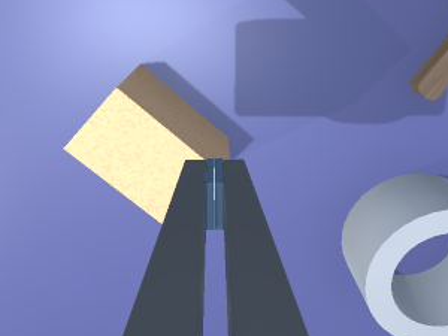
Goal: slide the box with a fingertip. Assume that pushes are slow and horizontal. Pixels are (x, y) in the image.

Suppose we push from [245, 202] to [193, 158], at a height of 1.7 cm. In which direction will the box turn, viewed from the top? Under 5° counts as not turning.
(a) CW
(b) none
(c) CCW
b
